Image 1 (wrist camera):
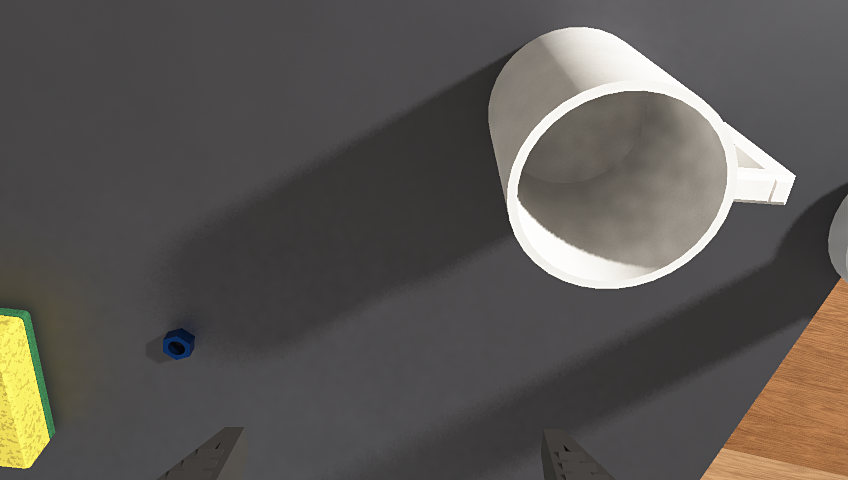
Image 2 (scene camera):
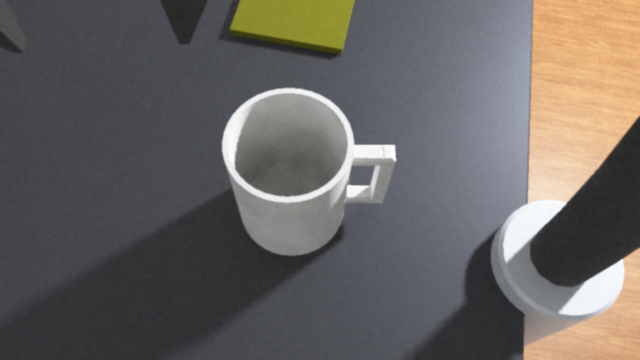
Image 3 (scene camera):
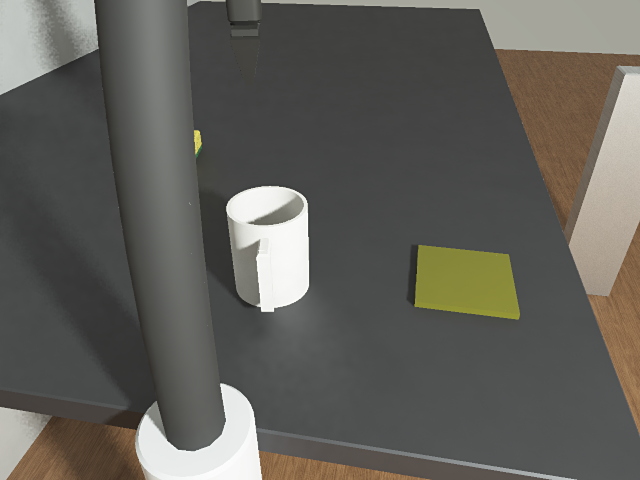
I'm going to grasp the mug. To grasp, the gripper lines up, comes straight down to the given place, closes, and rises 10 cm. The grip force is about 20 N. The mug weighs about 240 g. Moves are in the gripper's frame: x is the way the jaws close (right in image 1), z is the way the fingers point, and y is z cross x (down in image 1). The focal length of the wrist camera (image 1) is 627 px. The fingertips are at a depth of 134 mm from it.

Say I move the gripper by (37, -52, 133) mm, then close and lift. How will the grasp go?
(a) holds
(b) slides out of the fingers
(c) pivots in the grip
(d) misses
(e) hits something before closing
e

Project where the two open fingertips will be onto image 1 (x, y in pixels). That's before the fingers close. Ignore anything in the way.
(428, 57) and (604, 55)

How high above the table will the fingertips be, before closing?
75 mm

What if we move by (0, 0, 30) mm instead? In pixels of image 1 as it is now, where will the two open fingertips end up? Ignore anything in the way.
(278, 351) and (525, 352)

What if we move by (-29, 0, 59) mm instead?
(205, 289) and (416, 289)
